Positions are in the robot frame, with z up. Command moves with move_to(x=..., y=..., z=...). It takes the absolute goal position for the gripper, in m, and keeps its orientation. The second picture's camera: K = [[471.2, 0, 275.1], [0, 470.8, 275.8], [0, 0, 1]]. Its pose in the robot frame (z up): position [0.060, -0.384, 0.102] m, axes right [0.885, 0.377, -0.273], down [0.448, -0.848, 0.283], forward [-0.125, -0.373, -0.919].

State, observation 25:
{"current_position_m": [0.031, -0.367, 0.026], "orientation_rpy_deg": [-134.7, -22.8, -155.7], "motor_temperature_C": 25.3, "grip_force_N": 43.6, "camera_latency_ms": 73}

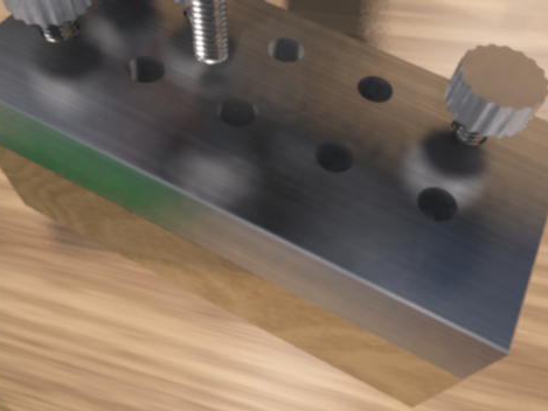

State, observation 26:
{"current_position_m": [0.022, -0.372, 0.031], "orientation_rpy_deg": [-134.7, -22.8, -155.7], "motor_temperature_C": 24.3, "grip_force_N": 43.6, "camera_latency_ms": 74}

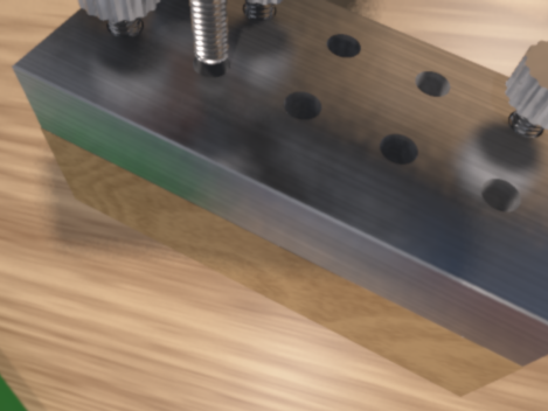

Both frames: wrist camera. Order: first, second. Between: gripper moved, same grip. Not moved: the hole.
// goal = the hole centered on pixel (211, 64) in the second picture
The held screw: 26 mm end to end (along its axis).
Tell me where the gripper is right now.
[0.022, -0.372, 0.031]
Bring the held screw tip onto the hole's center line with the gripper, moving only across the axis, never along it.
move_to(x=0.022, y=-0.372, z=0.031)
